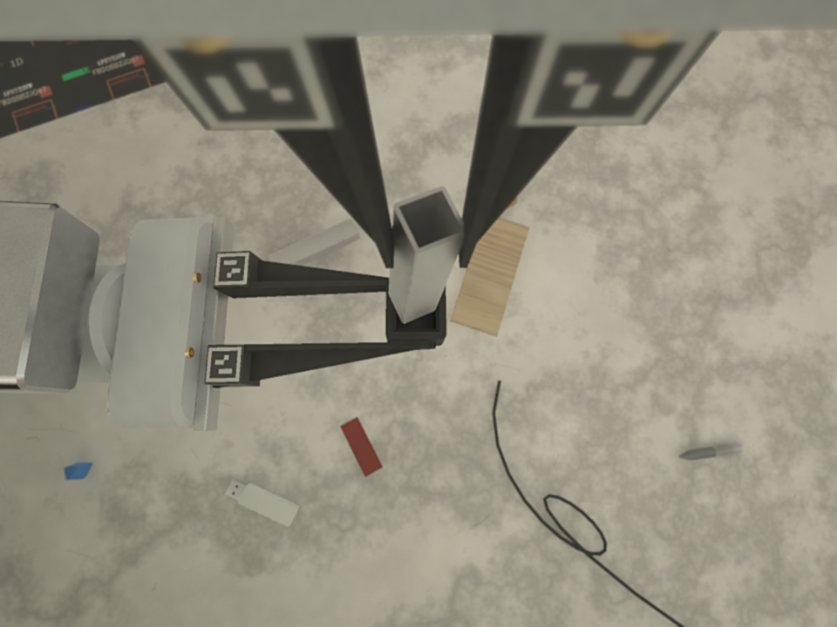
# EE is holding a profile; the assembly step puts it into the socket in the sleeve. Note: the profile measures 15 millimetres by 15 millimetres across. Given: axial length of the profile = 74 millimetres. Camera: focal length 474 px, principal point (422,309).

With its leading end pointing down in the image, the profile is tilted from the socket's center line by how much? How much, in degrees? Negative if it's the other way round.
+3
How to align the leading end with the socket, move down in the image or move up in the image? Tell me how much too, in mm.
1 mm down
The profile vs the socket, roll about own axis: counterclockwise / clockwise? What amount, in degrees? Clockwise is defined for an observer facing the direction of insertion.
25° counterclockwise
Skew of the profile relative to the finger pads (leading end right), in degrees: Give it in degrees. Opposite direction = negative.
-6
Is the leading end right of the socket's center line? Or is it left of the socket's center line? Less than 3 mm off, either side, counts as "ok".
ok
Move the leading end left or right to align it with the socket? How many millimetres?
2 mm right
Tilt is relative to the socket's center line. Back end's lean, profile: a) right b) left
a
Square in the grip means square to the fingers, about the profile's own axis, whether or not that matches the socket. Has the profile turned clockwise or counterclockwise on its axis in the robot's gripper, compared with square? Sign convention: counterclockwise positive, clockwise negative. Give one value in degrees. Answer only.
+25
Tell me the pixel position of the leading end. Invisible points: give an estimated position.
(412,300)
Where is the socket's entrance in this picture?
(416,308)
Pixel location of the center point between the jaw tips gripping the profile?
(426,255)
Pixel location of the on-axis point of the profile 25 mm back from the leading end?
(416,280)
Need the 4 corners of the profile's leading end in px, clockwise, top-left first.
(387,291), (420,277), (436,309), (402,324)
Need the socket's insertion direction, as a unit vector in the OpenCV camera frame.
[-0.03, 0.22, 0.97]
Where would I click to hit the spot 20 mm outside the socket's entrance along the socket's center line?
(416,297)
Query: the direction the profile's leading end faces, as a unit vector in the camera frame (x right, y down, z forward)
[-0.09, 0.27, 0.96]
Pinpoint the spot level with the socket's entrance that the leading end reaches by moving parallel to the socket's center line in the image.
(411,306)
